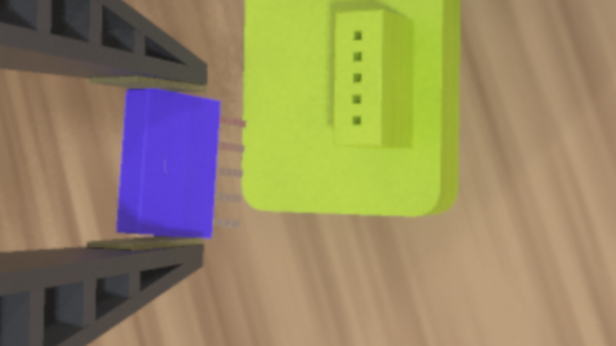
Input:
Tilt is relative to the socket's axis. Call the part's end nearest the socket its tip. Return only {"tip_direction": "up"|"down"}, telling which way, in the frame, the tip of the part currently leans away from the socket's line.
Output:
{"tip_direction": "down"}
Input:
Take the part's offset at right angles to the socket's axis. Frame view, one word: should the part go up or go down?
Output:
up
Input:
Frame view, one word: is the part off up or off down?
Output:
down
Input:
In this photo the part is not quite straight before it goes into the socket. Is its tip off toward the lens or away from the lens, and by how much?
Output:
Toward the lens, 14°
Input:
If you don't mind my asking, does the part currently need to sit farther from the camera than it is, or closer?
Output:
closer
